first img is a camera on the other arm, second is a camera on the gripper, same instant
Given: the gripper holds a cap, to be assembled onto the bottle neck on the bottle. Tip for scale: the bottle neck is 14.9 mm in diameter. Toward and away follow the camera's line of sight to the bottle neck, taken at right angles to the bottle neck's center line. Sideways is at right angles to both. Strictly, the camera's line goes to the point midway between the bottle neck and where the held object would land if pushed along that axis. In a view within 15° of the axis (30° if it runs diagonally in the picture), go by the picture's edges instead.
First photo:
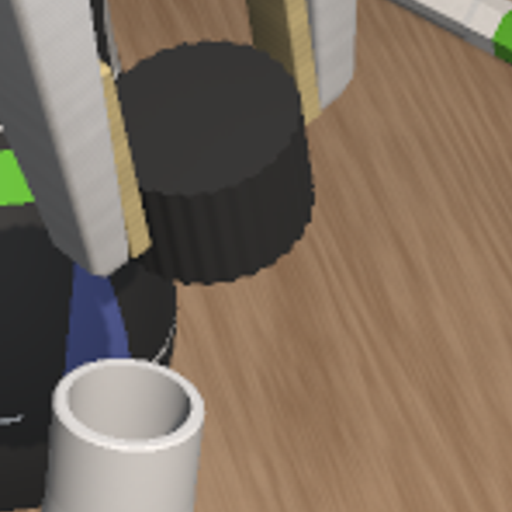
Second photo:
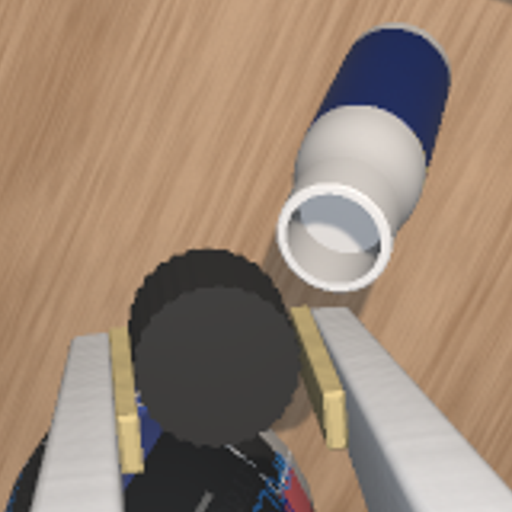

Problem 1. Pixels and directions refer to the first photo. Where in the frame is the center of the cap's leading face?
[214, 207]
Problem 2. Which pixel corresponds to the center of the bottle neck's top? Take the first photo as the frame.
[129, 402]
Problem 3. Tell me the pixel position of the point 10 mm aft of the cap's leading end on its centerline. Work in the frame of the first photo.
[200, 131]
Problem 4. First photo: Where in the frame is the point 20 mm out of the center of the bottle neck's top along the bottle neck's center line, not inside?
[146, 220]
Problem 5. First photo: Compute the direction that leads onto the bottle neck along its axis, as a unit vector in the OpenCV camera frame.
[-0.09, 0.67, 0.73]
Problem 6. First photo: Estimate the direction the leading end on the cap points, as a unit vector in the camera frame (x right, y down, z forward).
[0.16, 0.47, 0.87]
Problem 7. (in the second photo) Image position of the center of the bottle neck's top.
[333, 239]
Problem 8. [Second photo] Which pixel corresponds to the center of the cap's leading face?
[206, 323]
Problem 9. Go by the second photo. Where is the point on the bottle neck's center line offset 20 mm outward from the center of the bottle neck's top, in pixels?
[305, 310]
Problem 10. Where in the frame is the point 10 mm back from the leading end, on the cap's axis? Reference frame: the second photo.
[215, 359]
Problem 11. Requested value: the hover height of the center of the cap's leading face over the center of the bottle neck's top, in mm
14 mm
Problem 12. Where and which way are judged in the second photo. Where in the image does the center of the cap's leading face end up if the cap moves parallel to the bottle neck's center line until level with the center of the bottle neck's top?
[232, 274]
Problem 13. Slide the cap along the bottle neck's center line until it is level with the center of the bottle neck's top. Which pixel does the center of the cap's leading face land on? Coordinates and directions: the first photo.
[200, 329]
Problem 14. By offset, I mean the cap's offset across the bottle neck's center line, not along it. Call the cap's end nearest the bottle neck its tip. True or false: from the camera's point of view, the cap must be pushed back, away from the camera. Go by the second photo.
False
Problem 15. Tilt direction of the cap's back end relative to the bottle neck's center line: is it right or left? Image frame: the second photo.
Right
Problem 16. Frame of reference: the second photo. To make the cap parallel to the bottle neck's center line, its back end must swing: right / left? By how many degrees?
Left, 17°
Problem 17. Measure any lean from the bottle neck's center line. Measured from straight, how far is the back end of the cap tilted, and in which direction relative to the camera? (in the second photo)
11°, toward the camera
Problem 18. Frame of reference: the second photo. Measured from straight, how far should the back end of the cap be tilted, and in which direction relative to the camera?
11°, away from the camera
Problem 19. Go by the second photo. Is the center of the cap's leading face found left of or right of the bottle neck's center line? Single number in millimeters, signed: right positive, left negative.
-10
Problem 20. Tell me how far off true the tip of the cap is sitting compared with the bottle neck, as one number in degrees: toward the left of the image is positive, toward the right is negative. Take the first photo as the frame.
-13°
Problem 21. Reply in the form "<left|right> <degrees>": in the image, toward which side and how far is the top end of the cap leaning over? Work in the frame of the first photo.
left 13
